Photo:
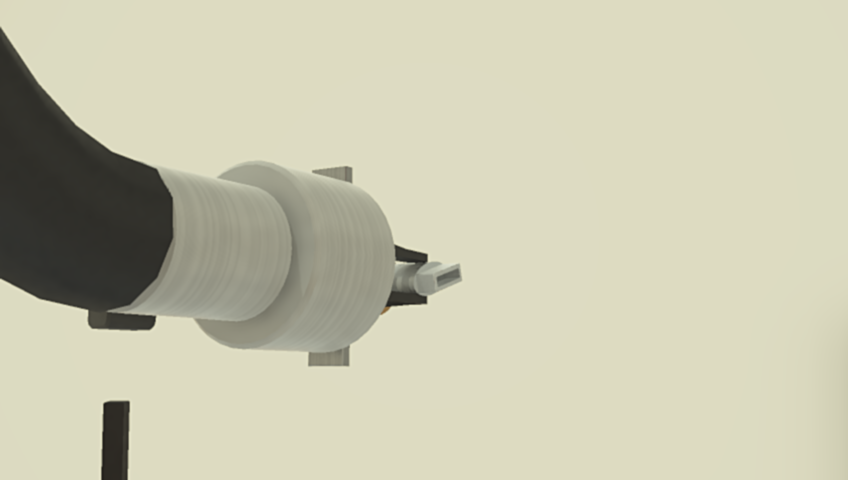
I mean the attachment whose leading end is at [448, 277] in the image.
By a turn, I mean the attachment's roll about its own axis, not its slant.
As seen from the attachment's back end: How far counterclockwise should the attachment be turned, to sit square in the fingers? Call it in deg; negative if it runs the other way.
16

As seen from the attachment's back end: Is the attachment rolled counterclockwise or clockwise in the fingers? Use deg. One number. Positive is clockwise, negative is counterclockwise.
16

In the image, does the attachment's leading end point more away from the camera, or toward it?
toward

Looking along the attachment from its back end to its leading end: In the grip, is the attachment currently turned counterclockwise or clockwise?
clockwise
